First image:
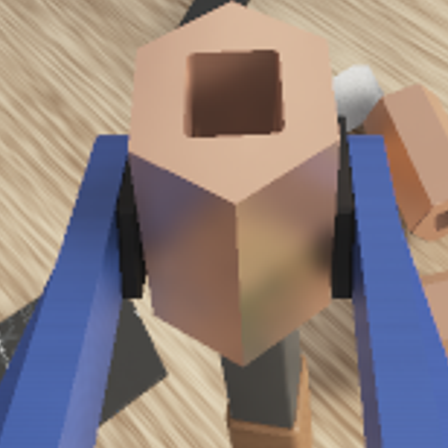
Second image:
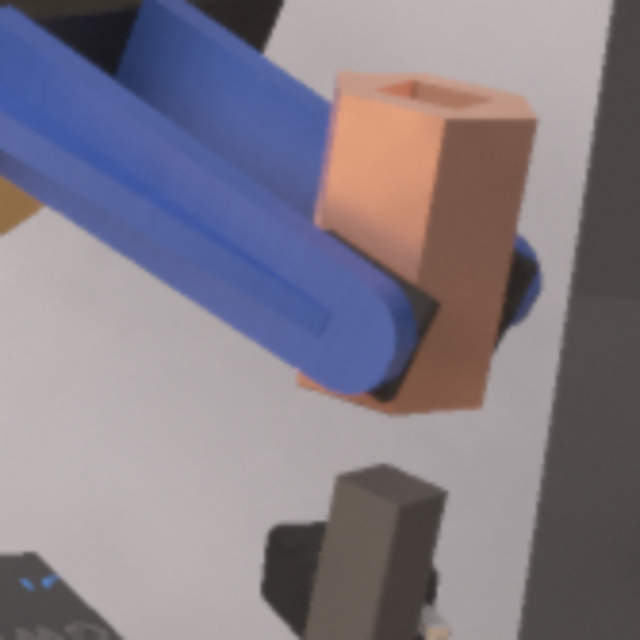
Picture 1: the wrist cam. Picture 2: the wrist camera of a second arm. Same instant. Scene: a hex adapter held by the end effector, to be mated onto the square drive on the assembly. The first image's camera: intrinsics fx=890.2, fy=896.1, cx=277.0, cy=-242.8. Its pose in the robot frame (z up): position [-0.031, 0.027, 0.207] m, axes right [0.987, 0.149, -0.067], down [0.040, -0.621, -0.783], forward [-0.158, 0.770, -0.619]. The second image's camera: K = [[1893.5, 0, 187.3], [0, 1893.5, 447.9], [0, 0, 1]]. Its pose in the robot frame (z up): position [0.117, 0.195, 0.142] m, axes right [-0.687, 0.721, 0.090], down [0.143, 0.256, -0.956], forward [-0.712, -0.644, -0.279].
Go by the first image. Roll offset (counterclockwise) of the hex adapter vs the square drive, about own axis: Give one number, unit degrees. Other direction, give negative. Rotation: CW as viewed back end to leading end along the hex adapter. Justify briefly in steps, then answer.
Across its leading end, its midline runs from (156, 264) to (324, 254)
Matched to the square drive, that would run from (159, 246) to (324, 273)
So it's rolled about 12° counterclockwise
Answer: 12
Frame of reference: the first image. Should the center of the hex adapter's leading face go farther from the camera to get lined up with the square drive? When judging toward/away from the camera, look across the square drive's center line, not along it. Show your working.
The first image: leading end at (240, 259), square drive at (252, 276)
The second image: leading end at (385, 379), square drive at (392, 483)
Let g be the gap along the axis, d the offset away from the first image's camera, and s the offset to the right in the first image
s ≈ -1.2 mm
In the first image it looks 2.0 mm out along the axis: 0.46 g + 0.89 d + 0.01 s = 2.0
In the second image it looks 11.3 mm out along the axis: 0.94 g - 0.09 d - 0.32 s = 11.3
Solving: g = 11.3 mm, d = -3.6 mm
Answer: Yes
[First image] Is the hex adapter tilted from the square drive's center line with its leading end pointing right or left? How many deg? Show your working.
Leading end at (240, 259)
30 mm back along its center line: (234, 105)
If it were straight, that would be at (218, 104)
The difference has a component of 15.1 px right
At about 9.77 px/mm, that's 15.1 / 9.77 = 1.5 mm
Its back end leans asin(1.5 / 30) = 3° that way, so its leading end points left
Answer: 3° left
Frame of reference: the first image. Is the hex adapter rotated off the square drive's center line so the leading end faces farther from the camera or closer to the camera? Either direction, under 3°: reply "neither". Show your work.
If it were straight, the hex adapter would be seen about 28° from end-on
It's seen about 27° from end-on
Its back end leans 28 - 27 = 1° closer to the camera, so its leading end points farther from the camera
Answer: neither
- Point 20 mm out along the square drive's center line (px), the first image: (240, 189)
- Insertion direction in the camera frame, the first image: [0.05, 0.84, 0.55]
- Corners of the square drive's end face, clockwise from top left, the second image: (333, 475), (385, 462), (450, 492), (399, 506)
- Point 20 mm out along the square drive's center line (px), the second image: (427, 314)
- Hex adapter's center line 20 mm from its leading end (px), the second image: (415, 206)
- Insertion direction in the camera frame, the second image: [-0.16, 0.93, 0.34]
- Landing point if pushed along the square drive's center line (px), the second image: (367, 472)
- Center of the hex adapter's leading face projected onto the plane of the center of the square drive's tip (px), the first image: (247, 306)
